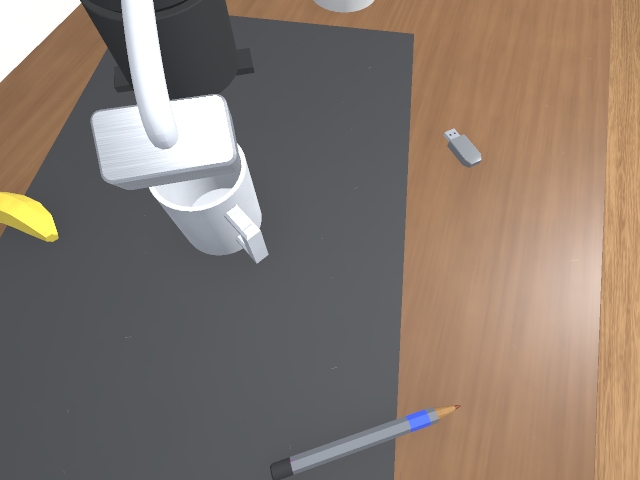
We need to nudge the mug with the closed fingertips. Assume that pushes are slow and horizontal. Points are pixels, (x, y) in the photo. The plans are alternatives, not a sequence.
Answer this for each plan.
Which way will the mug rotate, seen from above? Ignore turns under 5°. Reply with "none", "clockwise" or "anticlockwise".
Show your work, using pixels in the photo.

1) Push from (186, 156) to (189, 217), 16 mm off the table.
Center of mass: (217, 205)
Looking along the push, its line passes 29 mm right of the center of mass.
Pushing on the right turns it counterclockwise.
Answer: anticlockwise

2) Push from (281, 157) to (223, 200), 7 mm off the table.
Center of mass: (217, 205)
Looking along the push, its line passes 18 mm right of the center of mass.
Pushing on the right turns it counterclockwise.
Answer: anticlockwise

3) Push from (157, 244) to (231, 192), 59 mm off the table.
Center of mass: (217, 205)
Looking along the push, its line passes 14 mm right of the center of mass.
Pushing on the right turns it counterclockwise.
Answer: anticlockwise

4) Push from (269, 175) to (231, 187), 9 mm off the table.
Center of mass: (217, 205)
Looking along the push, its line passes 30 mm right of the center of mass.
Pushing on the right turns it counterclockwise.
Answer: anticlockwise

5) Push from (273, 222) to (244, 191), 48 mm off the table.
Center of mass: (217, 205)
Looking along the push, its line passes 21 mm right of the center of mass.
Pushing on the right turns it counterclockwise.
Answer: anticlockwise
